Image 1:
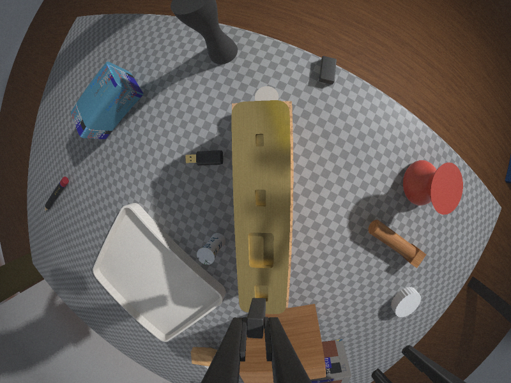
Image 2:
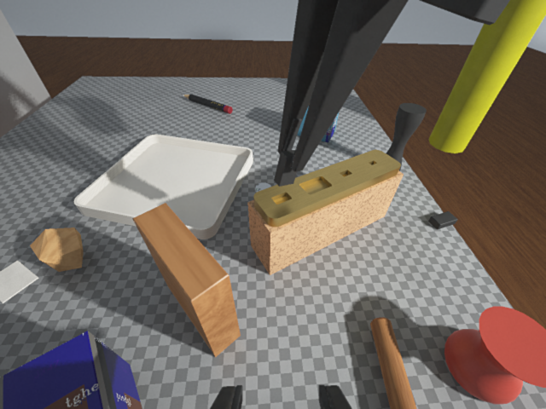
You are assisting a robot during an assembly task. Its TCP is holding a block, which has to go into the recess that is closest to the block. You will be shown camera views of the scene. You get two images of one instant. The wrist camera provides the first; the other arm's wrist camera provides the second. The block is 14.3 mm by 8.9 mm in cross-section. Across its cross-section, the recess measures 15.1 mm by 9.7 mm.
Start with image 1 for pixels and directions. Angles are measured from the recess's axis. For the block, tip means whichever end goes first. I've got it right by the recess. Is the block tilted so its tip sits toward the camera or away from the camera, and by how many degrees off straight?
Tip away from the camera, 11°
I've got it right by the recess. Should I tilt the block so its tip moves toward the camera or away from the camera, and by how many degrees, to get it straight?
Tip toward the camera, 11°
